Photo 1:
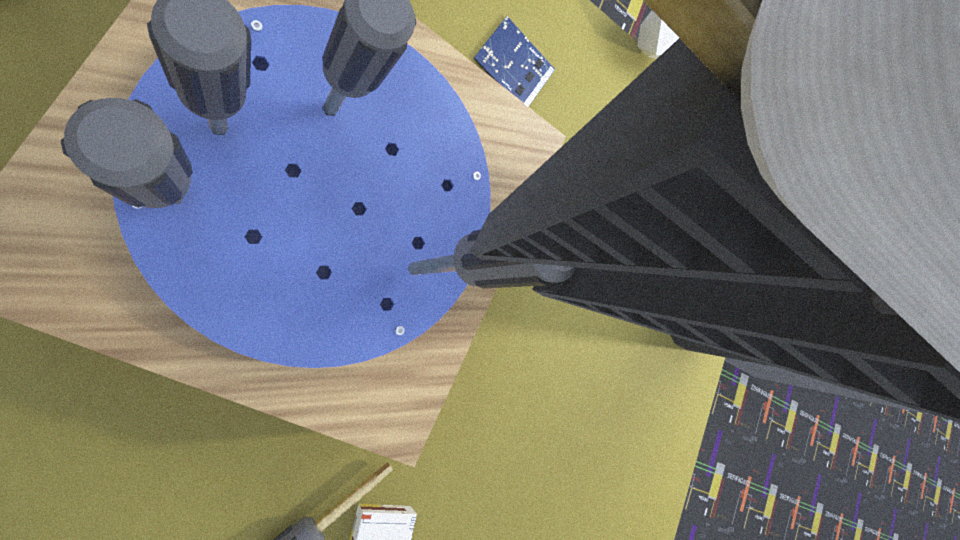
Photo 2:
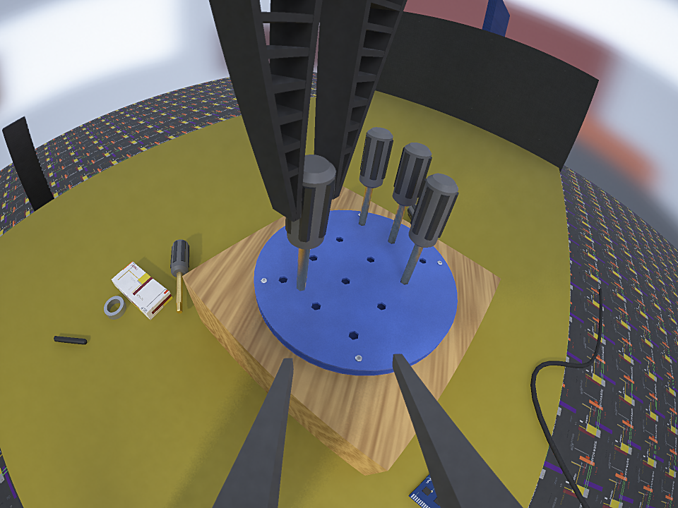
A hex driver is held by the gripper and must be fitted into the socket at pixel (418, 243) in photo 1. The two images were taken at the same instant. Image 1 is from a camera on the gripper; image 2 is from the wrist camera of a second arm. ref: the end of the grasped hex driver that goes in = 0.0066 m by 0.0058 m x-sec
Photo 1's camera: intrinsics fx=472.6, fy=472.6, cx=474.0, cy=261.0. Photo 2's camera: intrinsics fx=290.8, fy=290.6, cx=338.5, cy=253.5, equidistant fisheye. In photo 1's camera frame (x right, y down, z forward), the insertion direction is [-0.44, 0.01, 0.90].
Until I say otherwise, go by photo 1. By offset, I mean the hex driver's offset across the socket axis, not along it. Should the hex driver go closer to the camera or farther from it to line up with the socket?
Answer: Farther
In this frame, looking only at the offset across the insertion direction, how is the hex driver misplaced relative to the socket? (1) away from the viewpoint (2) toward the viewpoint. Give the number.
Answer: 2
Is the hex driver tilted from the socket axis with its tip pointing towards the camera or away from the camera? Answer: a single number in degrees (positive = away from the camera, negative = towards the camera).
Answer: -7
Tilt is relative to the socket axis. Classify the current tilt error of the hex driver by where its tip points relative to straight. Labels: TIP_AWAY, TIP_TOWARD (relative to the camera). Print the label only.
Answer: TIP_TOWARD
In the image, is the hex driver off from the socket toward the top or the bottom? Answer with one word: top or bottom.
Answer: bottom
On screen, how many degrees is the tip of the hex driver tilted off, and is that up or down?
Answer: 3°, down
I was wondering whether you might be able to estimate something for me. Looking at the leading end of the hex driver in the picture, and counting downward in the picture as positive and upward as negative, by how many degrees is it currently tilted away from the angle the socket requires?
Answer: +3°
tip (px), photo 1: [413, 268]
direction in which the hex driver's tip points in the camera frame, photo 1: [-0.54, 0.08, 0.84]
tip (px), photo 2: [301, 287]
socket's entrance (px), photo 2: [316, 306]
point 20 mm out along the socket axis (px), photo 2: [317, 288]
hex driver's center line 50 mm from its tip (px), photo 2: [305, 239]
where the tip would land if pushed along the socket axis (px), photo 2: [300, 295]
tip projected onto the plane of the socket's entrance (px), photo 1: [407, 268]
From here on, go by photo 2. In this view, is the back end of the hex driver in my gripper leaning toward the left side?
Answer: No
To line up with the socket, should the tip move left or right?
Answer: right
